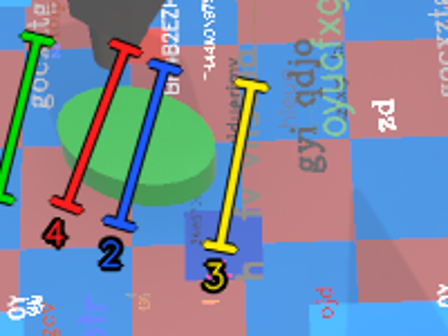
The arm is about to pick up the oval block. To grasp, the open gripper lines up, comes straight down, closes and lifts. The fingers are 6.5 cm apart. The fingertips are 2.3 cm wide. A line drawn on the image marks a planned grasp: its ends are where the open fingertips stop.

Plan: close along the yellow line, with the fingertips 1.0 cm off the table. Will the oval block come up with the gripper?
No.
